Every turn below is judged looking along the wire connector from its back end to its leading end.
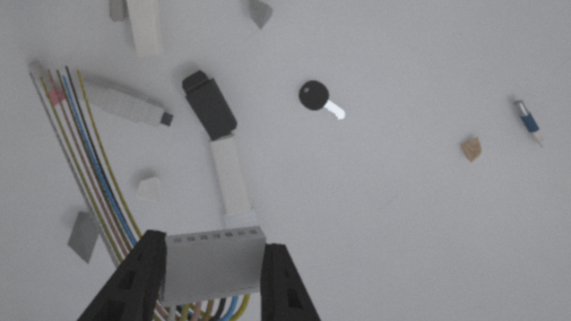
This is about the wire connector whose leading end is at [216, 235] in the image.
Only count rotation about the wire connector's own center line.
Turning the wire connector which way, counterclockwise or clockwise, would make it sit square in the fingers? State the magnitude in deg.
counterclockwise, 18 degrees
